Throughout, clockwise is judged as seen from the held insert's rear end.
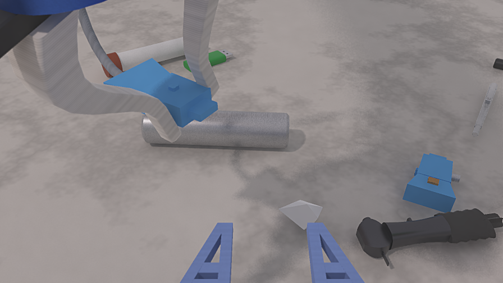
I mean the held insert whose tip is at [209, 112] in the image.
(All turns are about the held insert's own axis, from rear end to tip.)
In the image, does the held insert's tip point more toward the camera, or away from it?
Toward

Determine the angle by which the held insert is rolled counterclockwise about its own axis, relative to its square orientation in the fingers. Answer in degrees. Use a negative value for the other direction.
22

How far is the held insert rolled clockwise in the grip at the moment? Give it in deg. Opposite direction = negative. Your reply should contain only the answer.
-22
